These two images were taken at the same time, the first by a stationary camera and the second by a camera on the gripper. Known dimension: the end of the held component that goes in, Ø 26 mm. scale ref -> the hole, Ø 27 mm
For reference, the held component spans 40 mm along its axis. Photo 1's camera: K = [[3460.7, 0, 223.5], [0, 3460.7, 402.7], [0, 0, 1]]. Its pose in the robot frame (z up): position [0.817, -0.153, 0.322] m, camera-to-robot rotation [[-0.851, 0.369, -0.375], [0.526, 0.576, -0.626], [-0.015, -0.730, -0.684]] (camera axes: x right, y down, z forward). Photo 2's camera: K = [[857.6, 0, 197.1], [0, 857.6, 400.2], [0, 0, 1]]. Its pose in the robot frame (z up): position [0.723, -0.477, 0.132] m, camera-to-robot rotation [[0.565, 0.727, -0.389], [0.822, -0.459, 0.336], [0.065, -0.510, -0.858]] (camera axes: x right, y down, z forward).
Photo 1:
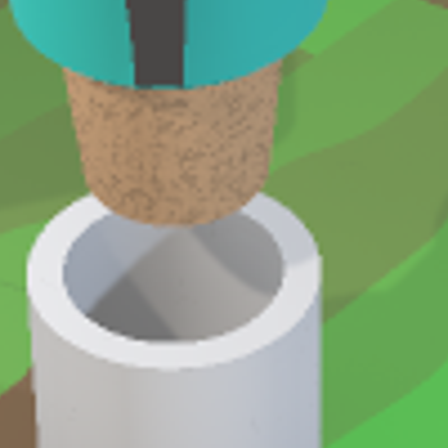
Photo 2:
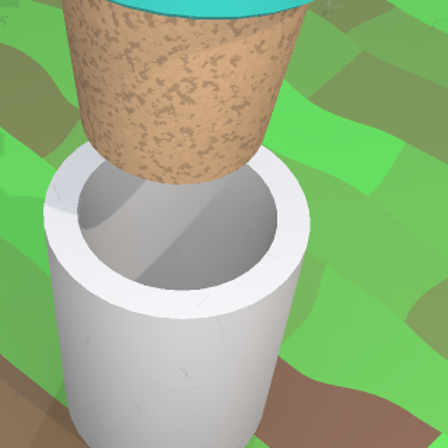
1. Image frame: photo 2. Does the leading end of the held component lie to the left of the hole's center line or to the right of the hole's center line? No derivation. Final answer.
Left
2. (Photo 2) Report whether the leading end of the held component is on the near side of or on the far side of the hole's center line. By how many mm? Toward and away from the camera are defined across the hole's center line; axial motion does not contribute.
1 mm to the far side
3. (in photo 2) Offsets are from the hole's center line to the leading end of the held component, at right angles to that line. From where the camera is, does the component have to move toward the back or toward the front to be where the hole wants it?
front
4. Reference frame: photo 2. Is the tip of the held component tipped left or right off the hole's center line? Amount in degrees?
1° left
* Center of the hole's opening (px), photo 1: (173, 269)
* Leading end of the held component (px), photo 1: (176, 165)
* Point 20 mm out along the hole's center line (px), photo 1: (169, 140)
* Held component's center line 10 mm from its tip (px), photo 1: (174, 99)
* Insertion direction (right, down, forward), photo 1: [0.01, 0.73, 0.68]
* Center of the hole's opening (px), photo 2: (178, 210)
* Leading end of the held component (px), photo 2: (174, 116)
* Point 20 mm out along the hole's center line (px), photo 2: (186, 88)
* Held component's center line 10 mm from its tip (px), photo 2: (179, 44)
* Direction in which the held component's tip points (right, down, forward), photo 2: [-0.09, 0.50, 0.86]
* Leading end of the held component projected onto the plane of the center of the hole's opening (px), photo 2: (169, 206)
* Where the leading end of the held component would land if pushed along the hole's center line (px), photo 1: (179, 263)
